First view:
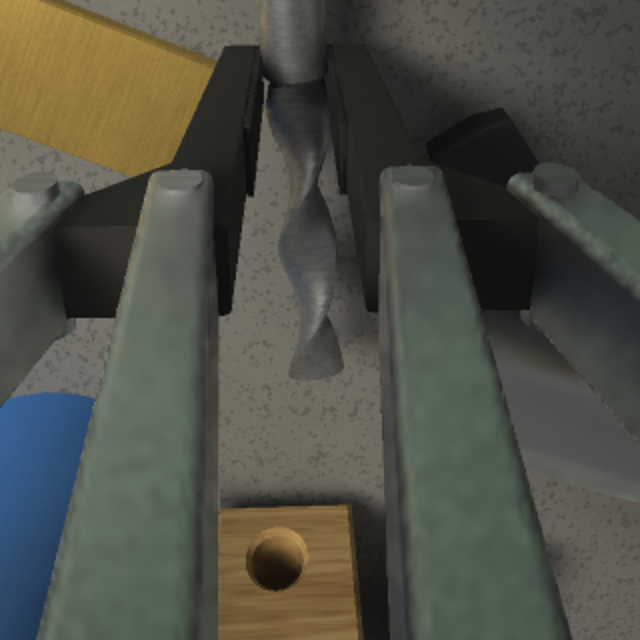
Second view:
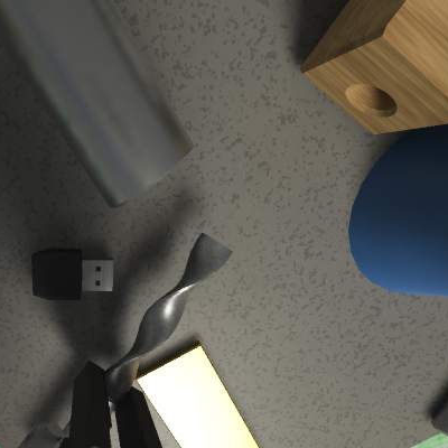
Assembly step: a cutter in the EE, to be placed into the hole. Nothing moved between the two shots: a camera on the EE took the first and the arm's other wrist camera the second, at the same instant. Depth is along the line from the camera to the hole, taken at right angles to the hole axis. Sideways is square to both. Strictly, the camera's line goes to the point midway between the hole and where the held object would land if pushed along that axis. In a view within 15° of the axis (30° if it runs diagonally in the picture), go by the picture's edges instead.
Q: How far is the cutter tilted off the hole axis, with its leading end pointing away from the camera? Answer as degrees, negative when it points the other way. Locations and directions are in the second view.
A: -1
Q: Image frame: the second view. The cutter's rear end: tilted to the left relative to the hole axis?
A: No
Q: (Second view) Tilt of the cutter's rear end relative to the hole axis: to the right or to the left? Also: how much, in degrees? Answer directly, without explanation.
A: Right, 2 degrees
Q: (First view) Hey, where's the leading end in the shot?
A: [316, 370]
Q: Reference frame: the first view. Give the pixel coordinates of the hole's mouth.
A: [277, 557]
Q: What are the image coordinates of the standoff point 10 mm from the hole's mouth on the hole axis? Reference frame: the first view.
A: [275, 525]
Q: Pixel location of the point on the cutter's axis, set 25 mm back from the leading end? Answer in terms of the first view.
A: [309, 269]
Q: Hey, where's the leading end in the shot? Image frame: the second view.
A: [217, 242]
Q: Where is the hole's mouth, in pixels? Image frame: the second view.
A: [370, 100]
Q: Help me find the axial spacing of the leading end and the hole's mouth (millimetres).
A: 53.6 mm
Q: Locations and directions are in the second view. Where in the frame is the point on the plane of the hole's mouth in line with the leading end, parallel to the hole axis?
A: [344, 78]
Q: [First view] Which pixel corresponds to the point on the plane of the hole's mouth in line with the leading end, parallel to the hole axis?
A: [320, 556]
